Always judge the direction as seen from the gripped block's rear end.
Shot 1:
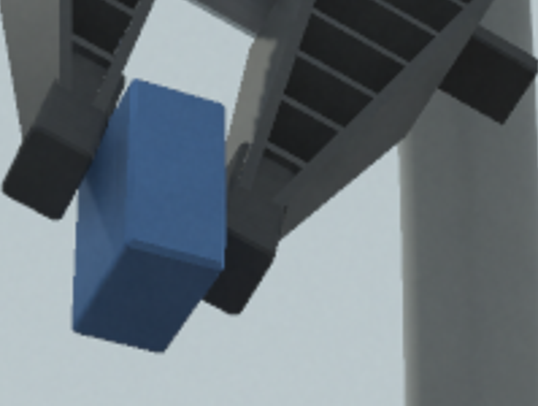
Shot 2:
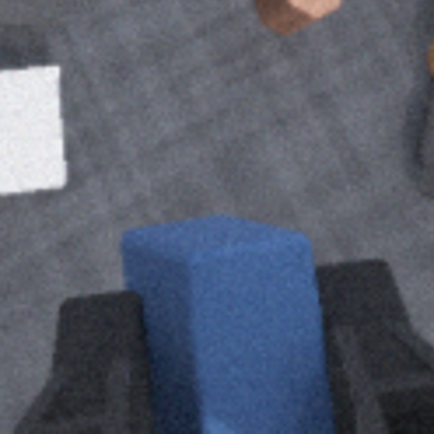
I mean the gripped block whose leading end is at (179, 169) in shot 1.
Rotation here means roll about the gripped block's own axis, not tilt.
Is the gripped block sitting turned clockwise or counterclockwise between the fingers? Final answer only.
Clockwise
